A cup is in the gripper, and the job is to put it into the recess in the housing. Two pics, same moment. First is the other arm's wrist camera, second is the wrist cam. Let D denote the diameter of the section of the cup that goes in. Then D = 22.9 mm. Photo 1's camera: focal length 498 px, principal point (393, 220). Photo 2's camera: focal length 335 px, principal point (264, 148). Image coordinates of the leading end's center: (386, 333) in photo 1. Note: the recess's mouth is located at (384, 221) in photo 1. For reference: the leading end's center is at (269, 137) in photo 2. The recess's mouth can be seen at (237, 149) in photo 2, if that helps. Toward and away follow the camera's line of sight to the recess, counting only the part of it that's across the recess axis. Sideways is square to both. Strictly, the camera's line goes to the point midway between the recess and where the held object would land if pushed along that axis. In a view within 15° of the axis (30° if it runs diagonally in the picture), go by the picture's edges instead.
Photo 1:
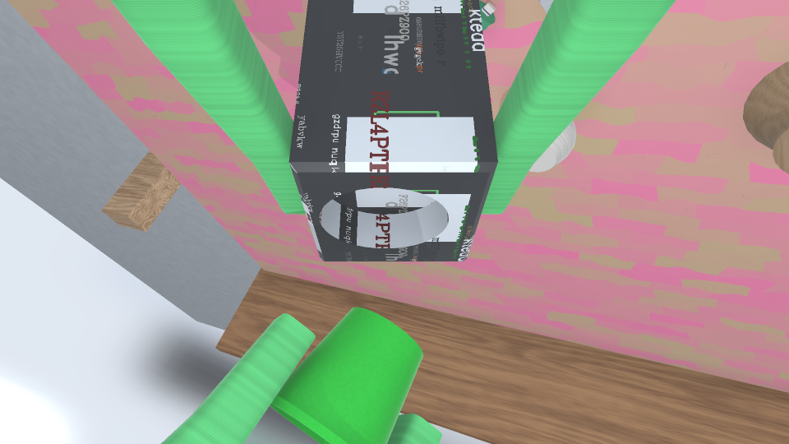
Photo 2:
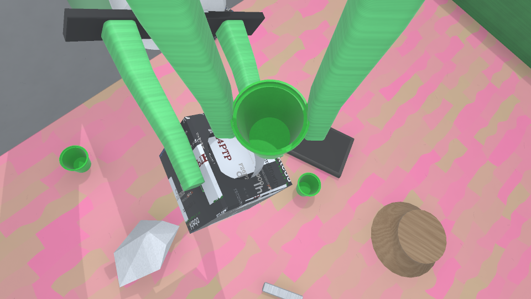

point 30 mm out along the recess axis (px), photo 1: (383, 324)
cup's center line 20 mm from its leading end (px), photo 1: (343, 399)
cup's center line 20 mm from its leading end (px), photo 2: (269, 124)
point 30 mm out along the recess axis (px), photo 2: (262, 126)
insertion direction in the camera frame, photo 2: [-0.49, 0.39, 0.78]
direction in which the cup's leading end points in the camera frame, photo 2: [0.01, 0.26, 0.97]
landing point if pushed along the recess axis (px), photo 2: (243, 159)
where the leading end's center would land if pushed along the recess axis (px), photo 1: (387, 231)

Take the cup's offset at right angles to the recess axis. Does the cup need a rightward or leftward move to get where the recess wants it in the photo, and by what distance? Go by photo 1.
Leftward, 0.8 mm

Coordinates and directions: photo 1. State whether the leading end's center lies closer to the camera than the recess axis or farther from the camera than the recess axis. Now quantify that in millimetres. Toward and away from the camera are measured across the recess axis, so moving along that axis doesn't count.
6.6 mm farther

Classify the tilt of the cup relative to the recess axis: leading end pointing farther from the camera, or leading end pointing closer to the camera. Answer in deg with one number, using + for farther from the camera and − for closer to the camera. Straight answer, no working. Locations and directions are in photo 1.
3

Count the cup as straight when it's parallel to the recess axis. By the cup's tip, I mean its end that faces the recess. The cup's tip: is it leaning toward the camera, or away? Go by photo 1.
away

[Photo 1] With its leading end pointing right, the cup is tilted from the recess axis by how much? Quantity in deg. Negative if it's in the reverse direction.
32

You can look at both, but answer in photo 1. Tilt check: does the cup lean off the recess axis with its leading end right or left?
right
